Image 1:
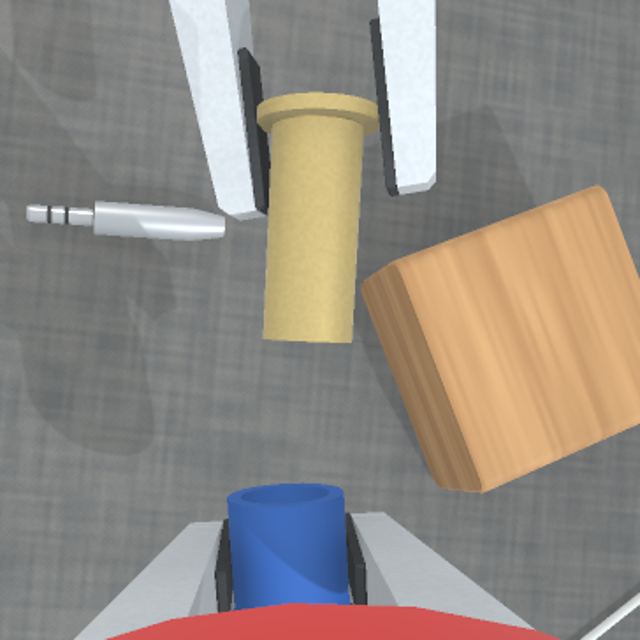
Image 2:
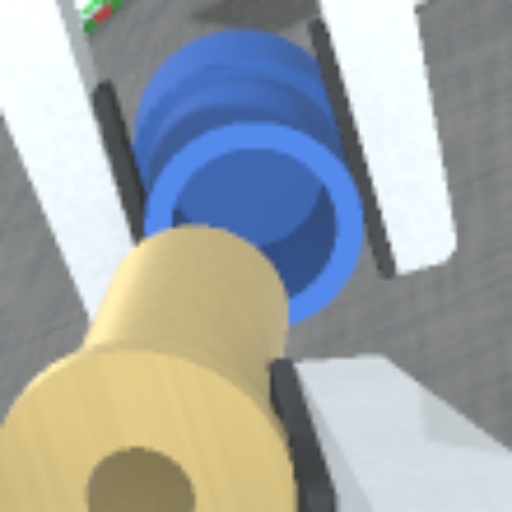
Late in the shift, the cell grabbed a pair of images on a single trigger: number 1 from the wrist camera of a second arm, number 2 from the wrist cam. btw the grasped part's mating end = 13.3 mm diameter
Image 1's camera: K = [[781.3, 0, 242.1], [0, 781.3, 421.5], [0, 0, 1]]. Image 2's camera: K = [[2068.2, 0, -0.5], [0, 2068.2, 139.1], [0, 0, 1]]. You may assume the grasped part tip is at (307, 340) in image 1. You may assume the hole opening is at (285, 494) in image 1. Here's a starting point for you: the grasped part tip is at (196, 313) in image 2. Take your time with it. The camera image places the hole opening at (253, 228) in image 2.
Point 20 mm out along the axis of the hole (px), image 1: (277, 364)
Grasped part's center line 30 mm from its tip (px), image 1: (317, 132)
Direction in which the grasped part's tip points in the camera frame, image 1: [-0.04, 0.99, 0.12]
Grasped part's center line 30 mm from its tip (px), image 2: (146, 478)
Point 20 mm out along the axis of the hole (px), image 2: (263, 301)
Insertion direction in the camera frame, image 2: [0.08, -0.23, 0.97]
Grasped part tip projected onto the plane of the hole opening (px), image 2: (193, 226)
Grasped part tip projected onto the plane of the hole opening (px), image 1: (316, 494)
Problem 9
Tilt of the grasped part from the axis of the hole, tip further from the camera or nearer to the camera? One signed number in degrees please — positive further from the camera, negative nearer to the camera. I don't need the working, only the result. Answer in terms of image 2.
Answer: 0
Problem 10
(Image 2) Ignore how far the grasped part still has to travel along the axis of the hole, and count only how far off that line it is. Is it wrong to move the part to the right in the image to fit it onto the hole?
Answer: No
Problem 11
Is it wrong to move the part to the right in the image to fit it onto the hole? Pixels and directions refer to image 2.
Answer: No
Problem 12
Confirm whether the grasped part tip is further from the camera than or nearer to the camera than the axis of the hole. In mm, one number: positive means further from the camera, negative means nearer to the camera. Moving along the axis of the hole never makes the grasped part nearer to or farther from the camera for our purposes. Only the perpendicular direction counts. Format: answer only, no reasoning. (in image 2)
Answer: -0.5
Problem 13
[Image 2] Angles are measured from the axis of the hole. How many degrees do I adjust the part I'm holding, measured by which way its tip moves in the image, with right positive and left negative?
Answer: -6°
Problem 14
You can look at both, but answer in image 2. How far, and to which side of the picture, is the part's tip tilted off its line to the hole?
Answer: 6° to the right
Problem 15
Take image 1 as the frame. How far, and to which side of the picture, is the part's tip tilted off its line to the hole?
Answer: 6° to the left
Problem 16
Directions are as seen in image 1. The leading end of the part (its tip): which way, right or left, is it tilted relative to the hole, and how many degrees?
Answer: Left, 6°
